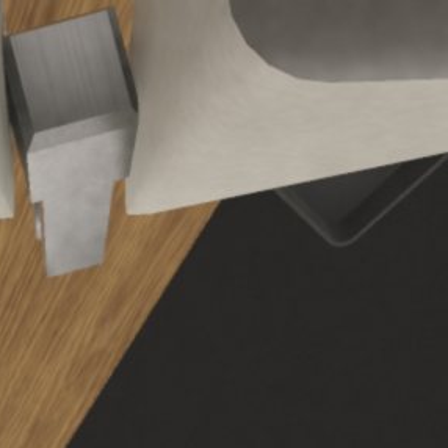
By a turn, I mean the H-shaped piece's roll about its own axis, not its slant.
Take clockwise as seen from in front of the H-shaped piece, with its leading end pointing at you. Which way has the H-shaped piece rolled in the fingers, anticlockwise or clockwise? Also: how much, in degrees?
13° clockwise
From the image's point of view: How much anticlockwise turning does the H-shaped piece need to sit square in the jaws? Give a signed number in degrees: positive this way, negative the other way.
-13
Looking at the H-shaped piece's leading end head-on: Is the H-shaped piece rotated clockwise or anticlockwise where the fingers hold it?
clockwise
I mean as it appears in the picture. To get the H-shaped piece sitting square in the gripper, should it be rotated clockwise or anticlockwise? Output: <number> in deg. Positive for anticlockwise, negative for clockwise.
-13
